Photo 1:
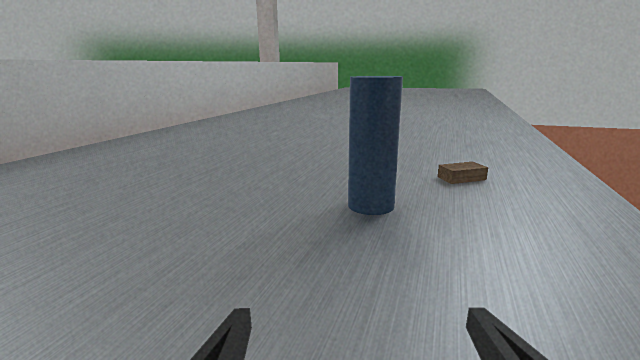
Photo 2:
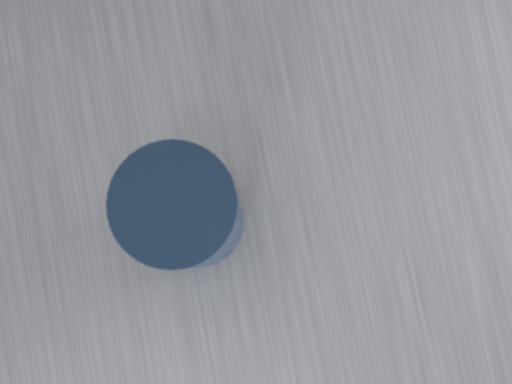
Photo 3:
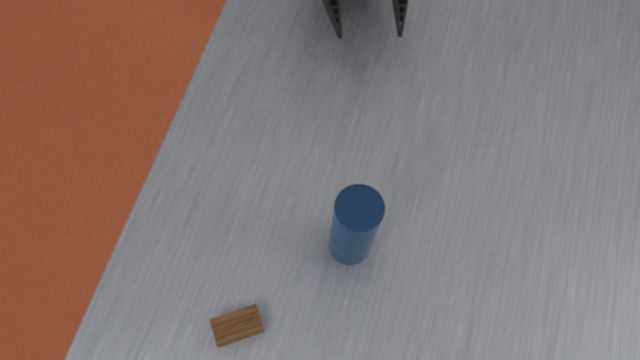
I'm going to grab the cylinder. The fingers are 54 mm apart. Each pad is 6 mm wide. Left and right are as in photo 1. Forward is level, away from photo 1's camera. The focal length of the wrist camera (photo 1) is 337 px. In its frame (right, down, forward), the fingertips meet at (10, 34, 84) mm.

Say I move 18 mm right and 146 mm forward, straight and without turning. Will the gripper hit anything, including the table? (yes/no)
no

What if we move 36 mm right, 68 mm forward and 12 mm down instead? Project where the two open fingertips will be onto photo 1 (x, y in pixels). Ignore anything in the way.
(361, 233) and (481, 232)

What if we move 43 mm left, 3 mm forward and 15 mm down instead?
(100, 358) and (297, 358)

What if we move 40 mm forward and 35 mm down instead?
(277, 317) and (414, 317)
